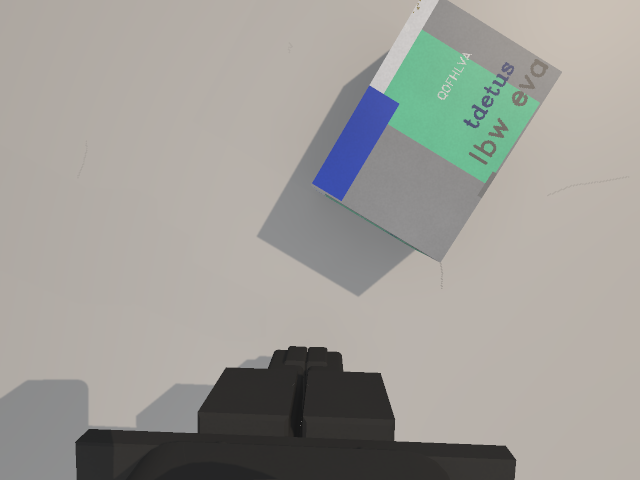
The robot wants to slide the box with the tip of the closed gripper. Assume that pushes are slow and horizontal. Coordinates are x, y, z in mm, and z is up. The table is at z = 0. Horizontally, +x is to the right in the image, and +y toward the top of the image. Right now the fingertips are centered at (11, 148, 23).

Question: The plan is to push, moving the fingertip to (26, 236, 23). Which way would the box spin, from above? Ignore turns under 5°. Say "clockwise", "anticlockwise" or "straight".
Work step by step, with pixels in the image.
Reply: The push goes from (307, 373) to (345, 153).
In the image, it goes mostly up.
The center of mass is at (420, 139).
The push's line passes left of the center of mass.
Pushing up, left of the center of mass, turns it clockwise.
Answer: clockwise

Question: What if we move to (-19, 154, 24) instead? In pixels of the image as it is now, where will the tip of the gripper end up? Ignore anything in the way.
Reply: (234, 359)
